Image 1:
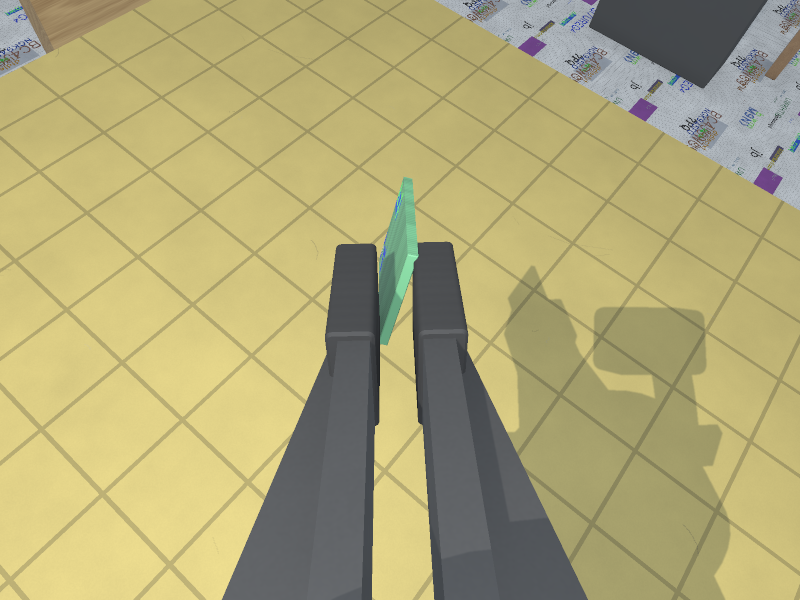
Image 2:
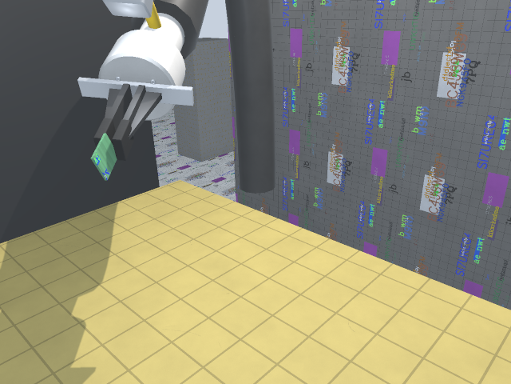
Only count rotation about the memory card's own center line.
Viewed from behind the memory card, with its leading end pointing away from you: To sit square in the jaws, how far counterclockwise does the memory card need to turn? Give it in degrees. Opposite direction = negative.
16
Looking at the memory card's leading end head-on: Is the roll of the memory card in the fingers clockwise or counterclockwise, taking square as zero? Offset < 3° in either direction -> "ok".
Counterclockwise
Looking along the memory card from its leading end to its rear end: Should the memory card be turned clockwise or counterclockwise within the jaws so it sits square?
Clockwise
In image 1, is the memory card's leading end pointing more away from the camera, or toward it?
Away
